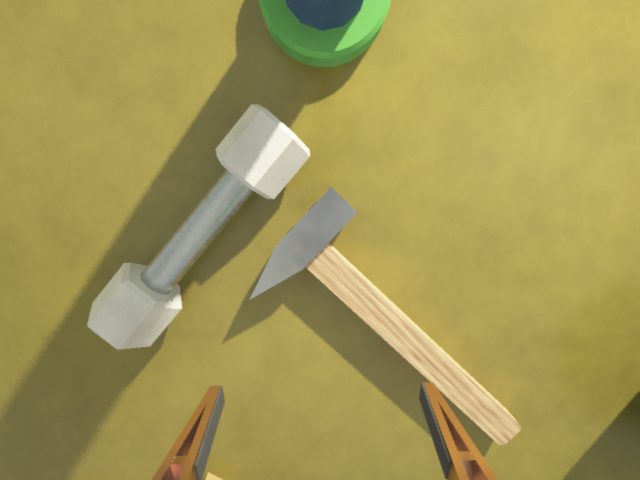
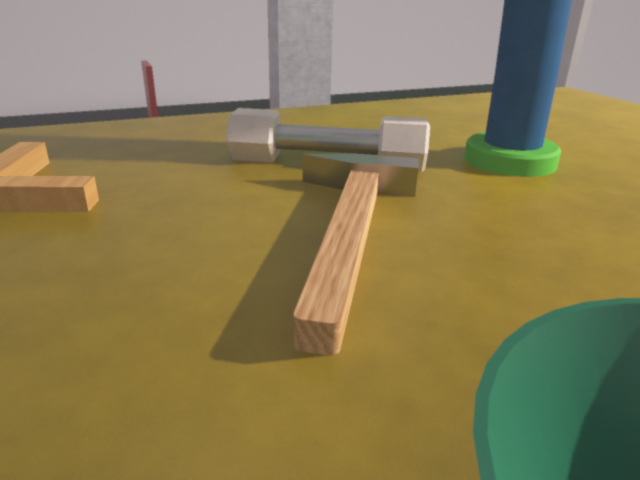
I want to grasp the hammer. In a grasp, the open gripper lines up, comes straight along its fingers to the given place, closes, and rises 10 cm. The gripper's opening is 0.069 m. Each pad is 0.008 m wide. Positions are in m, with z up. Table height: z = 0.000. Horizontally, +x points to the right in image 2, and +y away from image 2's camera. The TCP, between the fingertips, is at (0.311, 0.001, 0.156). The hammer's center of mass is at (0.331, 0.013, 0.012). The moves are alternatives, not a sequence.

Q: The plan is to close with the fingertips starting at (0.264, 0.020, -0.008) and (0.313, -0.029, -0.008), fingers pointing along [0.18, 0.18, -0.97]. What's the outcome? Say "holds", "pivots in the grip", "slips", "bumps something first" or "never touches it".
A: bumps something first

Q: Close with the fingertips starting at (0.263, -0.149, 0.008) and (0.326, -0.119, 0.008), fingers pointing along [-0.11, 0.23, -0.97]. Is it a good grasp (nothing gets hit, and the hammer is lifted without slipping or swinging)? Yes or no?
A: No

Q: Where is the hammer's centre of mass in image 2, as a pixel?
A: (367, 180)
